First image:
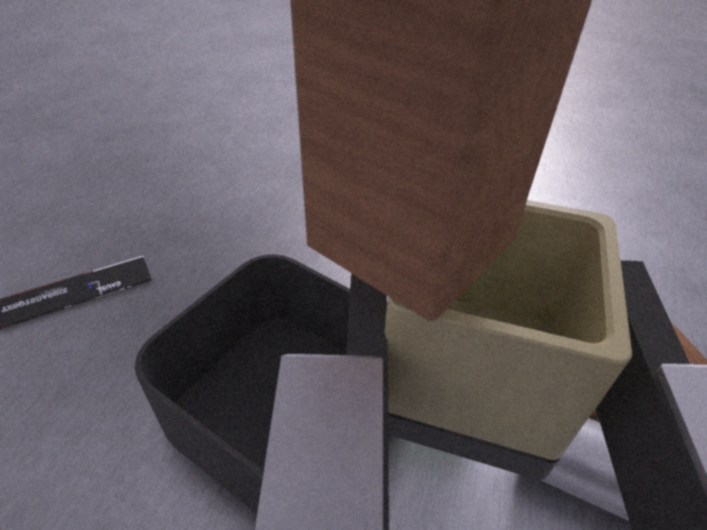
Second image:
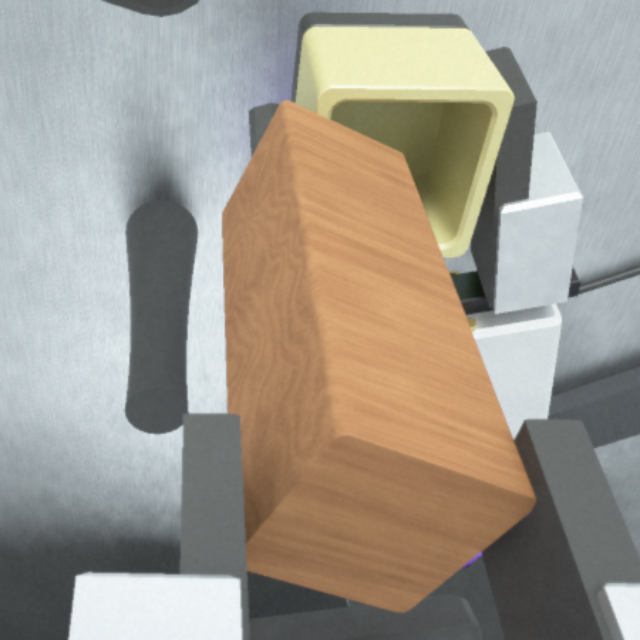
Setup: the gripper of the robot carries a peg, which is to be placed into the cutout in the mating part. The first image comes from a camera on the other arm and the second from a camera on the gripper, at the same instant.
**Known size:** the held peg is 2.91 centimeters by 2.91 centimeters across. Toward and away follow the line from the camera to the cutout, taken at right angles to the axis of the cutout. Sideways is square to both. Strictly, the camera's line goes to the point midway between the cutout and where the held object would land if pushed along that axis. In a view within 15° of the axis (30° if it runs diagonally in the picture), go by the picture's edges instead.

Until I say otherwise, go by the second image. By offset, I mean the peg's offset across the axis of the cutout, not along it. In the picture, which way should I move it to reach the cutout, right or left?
right
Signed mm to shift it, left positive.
-18 mm
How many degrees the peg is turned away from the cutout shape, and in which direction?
23° clockwise
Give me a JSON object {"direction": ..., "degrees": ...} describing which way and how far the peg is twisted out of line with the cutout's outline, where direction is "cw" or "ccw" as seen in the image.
{"direction": "cw", "degrees": 23}
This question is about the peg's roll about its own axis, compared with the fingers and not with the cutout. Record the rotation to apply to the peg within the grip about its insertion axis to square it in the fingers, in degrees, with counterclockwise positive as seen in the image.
+23°
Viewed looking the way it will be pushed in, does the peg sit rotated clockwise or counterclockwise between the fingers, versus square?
clockwise
